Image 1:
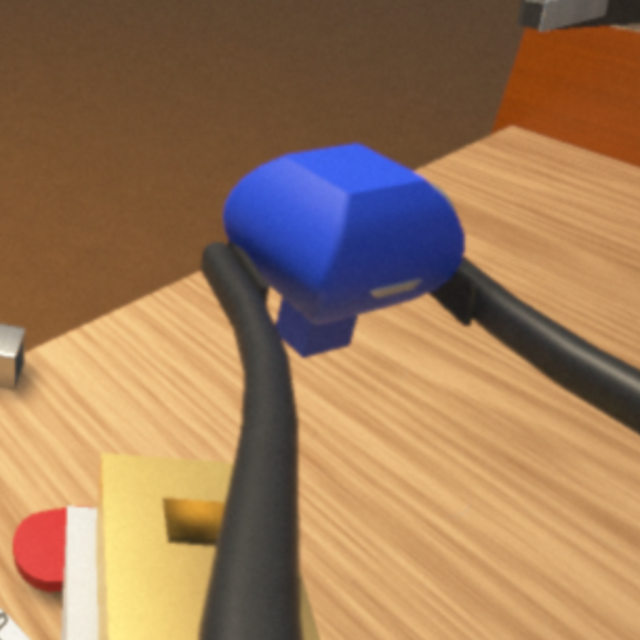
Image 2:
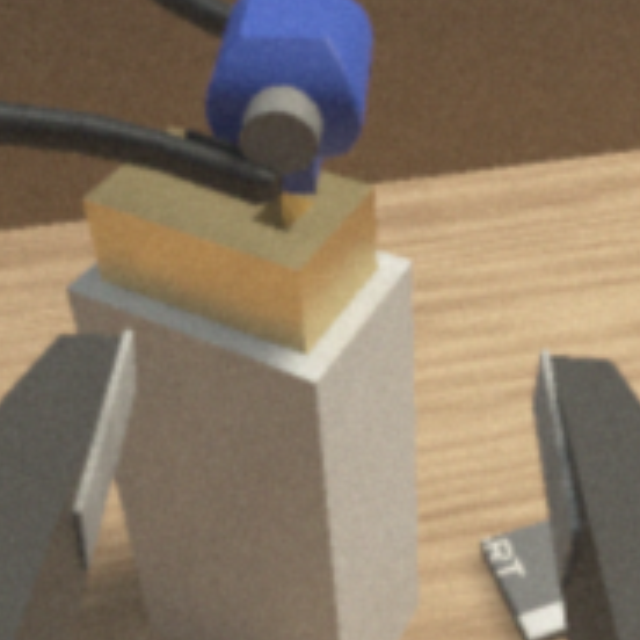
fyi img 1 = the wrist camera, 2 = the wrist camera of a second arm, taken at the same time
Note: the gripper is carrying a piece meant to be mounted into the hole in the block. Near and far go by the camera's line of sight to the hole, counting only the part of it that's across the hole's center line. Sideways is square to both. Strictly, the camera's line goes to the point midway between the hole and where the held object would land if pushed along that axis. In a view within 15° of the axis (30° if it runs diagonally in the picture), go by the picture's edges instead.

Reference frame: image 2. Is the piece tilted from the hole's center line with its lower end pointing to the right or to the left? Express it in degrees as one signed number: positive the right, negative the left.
-1.5
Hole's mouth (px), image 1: (198, 522)
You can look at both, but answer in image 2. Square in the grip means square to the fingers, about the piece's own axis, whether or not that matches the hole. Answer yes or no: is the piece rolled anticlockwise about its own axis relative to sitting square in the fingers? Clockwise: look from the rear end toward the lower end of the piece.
Yes
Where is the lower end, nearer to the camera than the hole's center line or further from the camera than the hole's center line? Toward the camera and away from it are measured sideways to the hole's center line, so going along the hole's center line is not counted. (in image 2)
Nearer
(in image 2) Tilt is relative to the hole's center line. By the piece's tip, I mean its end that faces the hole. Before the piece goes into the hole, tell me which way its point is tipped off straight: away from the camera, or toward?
Away
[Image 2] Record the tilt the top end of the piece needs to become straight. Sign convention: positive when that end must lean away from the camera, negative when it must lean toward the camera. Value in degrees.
2.7°
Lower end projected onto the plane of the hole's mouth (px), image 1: (285, 446)
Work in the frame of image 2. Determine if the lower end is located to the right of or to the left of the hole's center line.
Right
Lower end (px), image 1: (311, 340)
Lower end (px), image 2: (298, 177)
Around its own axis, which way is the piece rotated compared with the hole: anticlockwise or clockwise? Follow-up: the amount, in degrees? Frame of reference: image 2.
25.4° anticlockwise
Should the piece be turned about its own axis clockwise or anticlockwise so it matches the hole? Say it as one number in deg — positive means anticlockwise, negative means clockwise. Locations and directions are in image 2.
-25.4
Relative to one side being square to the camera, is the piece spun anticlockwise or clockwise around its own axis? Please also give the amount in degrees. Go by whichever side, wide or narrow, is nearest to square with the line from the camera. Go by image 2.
Hard to tell from this view: somewhere between 12.0° clockwise and 16.0° anticlockwise. I'd look again from closer, or from another side.
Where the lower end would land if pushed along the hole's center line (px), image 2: (308, 289)
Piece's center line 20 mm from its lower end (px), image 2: (292, 72)
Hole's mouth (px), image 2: (282, 211)
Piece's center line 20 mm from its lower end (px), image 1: (337, 230)
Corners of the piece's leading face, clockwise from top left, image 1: (275, 333), (318, 322), (348, 346), (303, 358)
